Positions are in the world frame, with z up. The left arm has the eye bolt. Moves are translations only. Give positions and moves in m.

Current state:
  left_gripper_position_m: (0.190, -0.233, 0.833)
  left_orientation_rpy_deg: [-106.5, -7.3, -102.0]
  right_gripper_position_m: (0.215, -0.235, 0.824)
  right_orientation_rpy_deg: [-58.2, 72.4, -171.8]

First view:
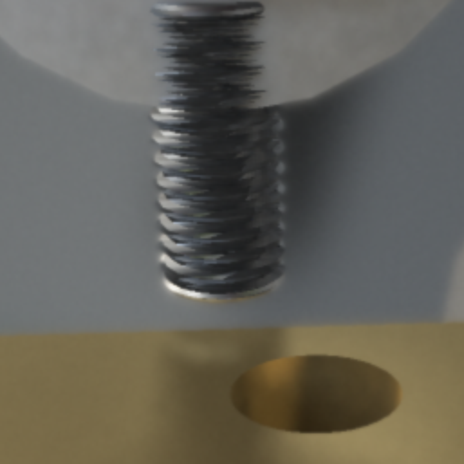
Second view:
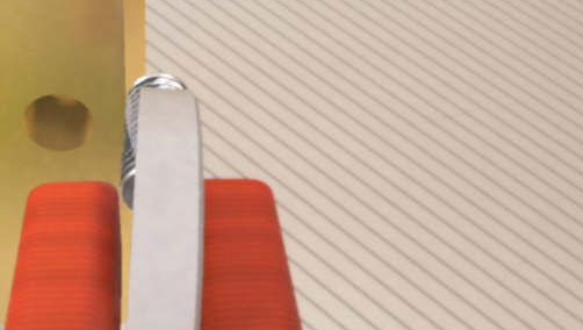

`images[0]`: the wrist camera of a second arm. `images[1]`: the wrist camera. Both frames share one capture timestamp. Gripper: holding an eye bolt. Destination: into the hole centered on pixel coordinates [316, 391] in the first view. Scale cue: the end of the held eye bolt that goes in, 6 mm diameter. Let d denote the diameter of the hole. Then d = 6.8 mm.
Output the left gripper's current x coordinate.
0.190 m
